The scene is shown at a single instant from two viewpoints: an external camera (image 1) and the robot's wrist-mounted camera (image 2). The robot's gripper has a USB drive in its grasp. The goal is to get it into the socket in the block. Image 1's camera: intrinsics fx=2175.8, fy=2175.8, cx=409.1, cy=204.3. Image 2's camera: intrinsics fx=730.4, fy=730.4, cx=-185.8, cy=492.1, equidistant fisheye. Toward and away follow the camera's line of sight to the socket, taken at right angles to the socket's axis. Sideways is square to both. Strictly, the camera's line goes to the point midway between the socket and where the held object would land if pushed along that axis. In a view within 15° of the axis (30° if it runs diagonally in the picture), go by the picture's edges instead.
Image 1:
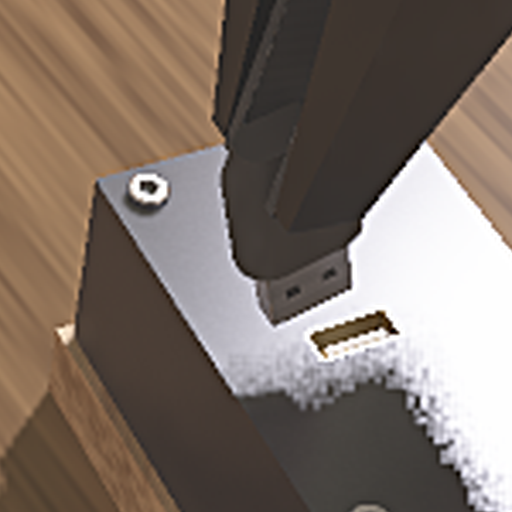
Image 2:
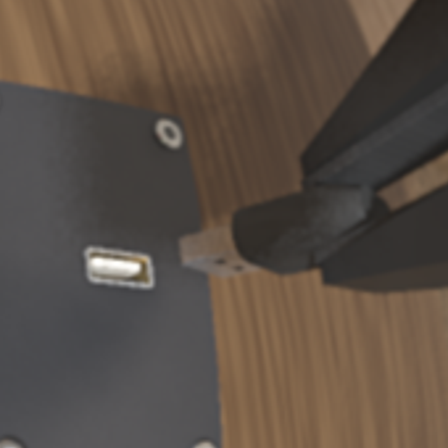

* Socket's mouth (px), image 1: [353, 333]
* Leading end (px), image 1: [305, 297]
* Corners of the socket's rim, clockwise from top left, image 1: [306, 333], [382, 308], [400, 333], [323, 359]
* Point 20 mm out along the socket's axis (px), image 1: [382, 234]
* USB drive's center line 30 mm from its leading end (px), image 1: [287, 149]
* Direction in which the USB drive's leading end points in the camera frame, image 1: [0.04, 0.62, 0.78]
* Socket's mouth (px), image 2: [120, 267]
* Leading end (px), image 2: [201, 258]
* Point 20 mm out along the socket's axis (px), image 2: [187, 231]
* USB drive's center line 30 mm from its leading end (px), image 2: [358, 220]
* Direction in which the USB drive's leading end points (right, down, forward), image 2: [-0.39, -0.02, 0.92]
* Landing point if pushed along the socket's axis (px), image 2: [164, 276]
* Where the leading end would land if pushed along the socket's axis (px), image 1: [291, 351]
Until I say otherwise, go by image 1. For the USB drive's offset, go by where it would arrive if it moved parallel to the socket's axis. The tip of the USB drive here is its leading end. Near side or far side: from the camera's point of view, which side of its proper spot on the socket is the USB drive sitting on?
Near side
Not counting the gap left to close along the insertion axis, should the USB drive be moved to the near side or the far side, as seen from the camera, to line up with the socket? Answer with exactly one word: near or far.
far
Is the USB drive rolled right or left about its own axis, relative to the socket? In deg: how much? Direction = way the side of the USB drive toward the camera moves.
Left, 1 degree
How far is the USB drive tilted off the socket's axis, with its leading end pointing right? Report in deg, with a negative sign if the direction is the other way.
12
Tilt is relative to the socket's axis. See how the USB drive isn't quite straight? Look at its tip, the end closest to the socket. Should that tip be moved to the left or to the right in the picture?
Left
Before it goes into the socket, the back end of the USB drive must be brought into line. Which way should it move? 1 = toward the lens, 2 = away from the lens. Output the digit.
2
